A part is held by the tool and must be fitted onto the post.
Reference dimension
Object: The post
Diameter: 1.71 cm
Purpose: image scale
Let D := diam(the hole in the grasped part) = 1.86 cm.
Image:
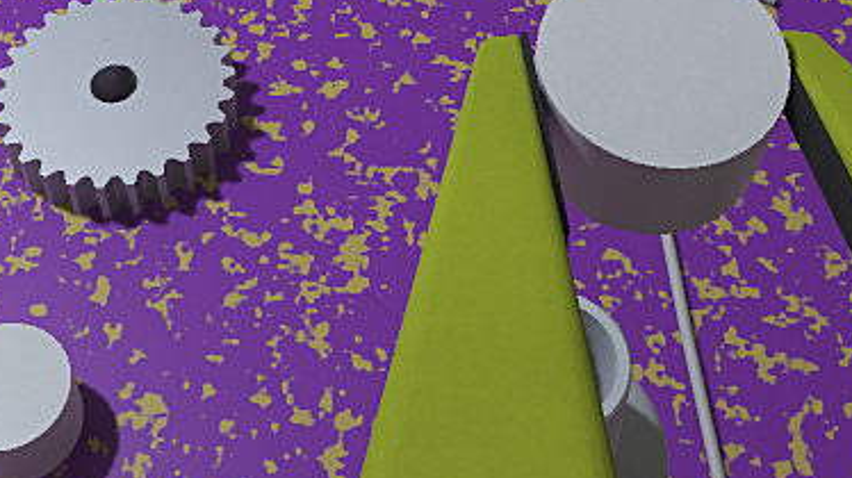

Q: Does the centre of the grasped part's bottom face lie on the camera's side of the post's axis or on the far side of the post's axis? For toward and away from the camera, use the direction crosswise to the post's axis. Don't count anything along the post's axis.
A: far side
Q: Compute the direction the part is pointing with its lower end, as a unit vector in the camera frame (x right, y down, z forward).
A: [0.04, 0.60, 0.80]
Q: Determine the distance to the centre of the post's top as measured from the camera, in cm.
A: 17.4 cm
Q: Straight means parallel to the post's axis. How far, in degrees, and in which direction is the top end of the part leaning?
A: 2° to the right
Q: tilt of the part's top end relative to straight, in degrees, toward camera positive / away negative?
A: +6°
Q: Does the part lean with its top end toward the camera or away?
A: toward
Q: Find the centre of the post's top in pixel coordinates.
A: (551, 358)
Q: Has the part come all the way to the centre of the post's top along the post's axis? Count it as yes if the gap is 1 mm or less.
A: no
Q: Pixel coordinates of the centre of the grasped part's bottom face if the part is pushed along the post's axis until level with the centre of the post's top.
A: (609, 297)
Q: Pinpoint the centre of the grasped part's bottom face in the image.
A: (641, 128)
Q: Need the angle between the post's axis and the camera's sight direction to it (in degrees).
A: 27°
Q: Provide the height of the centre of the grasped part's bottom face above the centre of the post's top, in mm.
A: 32.3 mm
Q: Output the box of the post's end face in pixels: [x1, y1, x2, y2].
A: [472, 287, 632, 435]
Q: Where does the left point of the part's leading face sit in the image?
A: (527, 104)
